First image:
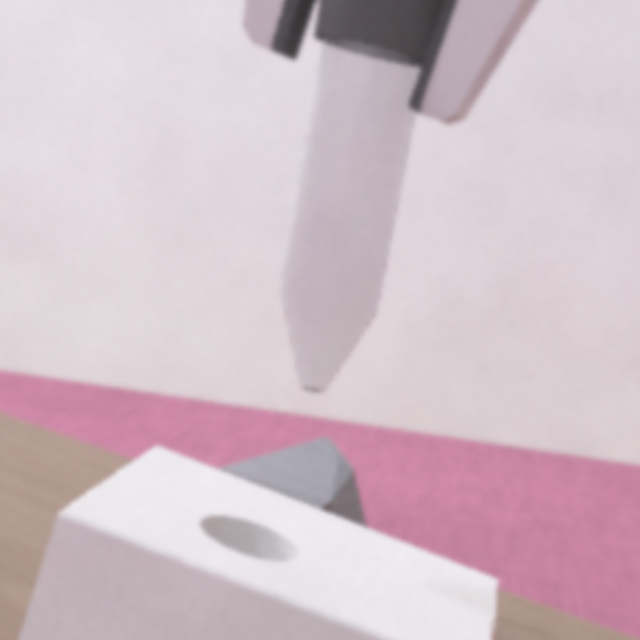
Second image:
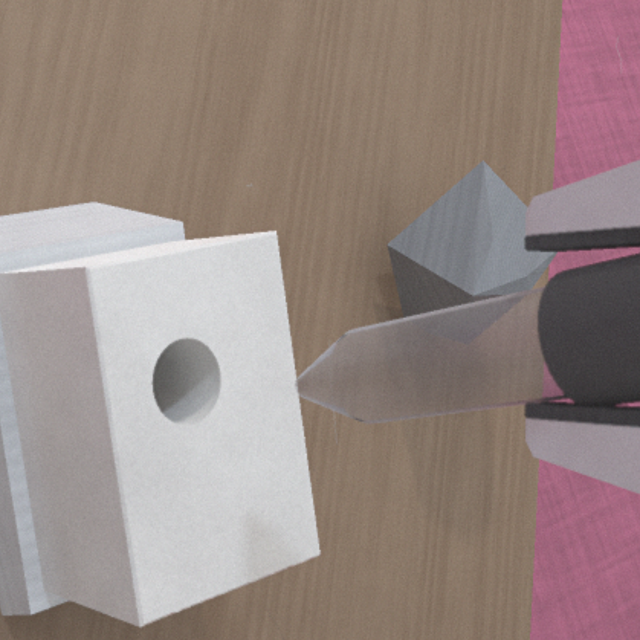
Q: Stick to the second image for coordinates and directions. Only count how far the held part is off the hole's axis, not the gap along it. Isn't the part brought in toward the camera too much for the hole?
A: No

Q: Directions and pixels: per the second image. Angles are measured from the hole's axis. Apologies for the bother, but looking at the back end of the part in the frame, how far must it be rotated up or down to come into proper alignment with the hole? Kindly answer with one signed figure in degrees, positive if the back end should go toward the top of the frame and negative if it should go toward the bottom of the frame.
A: -9.7°
